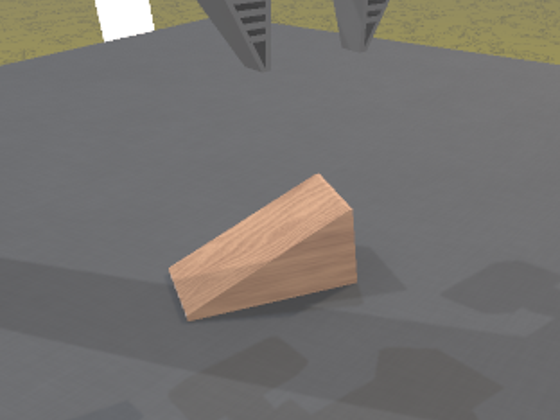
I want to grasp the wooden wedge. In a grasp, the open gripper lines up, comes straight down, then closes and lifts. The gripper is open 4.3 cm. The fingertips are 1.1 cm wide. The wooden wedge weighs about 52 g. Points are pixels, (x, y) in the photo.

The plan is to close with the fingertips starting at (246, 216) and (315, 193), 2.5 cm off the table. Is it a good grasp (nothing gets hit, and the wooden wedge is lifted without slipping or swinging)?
No
